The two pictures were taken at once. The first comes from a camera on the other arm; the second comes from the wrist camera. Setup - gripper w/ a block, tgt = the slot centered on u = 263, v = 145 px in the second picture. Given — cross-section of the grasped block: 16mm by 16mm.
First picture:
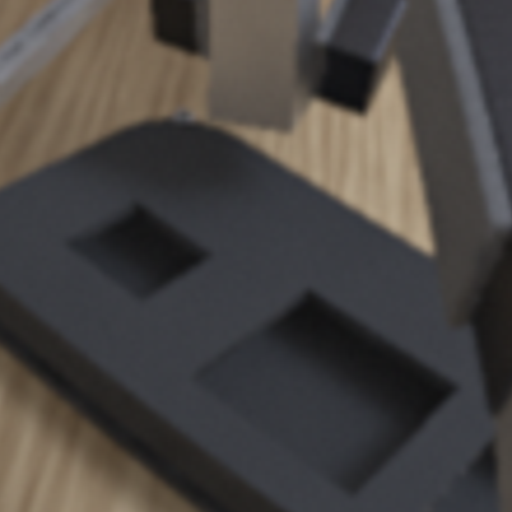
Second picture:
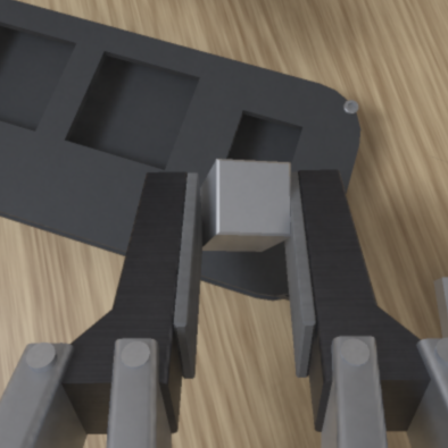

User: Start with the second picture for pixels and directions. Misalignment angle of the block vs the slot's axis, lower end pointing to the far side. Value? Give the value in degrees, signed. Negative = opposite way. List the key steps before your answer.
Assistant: Lower end at (230, 220)
20 mm back along its center line: (246, 204)
If it were straight, that would be at (228, 198)
The difference has a component of 5.6 px to the near side
At about 4.34 px/mm, that's 5.6 / 4.34 = 1.3 mm
Its rear end leans asin(1.3 / 20) = 4° that way, so its lower end points to the far side
=> 4
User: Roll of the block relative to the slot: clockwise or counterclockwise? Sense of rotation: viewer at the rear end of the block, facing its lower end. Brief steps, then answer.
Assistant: Across its lower end, its midline runs from (230, 191) to (230, 249)
Matched to the slot, that would run from (239, 193) to (221, 247)
So it's rolled about 18° counterclockwise
=> counterclockwise
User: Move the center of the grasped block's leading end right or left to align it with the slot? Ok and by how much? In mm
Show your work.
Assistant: Lower end at (230, 220), slot at (263, 145)
Gap along the axis ≈ 18.6 mm
Pushed straight in, it lands at (232, 235)
Its miss has a component of 29.7 px left
Scale that way ≈ 3.39 px/mm
Offset = 29.7 / 3.39 = 8.8 mm
=> right, 8.8 mm
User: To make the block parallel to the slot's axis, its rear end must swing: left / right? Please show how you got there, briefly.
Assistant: Lower end at (230, 220)
20 mm back along its center line: (246, 204)
If it were straight, that would be at (228, 198)
The difference has a component of 18.6 px right
At about 4.52 px/mm, that's 18.6 / 4.52 = 4.1 mm
Its rear end leans asin(4.1 / 20) = 12° that way, so its lower end points left
=> left
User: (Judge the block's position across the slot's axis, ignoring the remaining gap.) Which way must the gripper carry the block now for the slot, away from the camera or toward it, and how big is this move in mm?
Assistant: Away from the camera, 28.0 mm.
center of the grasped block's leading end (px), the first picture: (263, 110)
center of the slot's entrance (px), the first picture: (138, 248)
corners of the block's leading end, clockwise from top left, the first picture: (238, 88), (312, 101), (289, 134), (211, 120)
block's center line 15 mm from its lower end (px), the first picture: (266, 35)
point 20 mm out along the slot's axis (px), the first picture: (156, 160)
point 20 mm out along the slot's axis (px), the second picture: (266, 118)
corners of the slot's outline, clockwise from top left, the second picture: (243, 109), (302, 126), (285, 183), (223, 165)
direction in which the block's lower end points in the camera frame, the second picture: [-0.19, 0.24, 0.95]
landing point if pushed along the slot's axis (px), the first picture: (243, 188)
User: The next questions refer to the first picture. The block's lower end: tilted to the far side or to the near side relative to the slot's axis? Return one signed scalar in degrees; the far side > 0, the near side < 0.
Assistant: -7
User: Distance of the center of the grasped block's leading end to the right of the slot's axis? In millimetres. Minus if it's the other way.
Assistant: 16.2
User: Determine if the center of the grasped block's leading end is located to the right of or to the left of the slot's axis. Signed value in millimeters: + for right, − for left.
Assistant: 16.2
